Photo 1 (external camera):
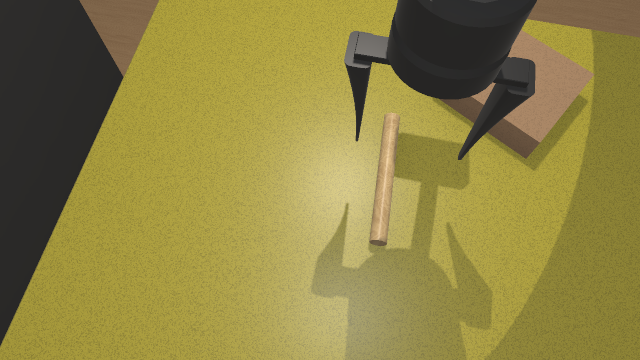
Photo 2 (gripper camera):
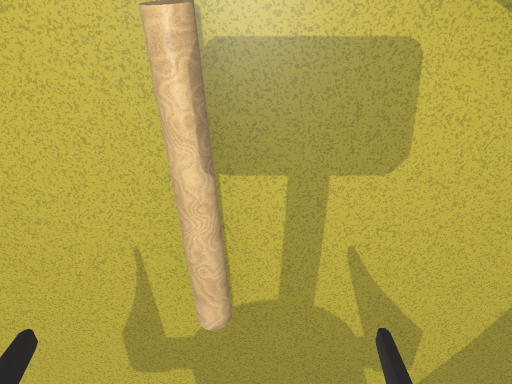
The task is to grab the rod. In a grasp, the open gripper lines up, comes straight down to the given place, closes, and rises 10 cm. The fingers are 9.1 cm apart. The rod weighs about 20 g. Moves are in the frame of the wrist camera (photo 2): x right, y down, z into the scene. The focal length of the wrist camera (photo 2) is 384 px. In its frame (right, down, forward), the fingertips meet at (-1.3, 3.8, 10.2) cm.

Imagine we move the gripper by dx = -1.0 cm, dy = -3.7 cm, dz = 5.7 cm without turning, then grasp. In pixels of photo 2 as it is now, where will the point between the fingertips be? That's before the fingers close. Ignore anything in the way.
(199, 193)

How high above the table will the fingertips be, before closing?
0.8 cm

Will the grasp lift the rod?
Yes
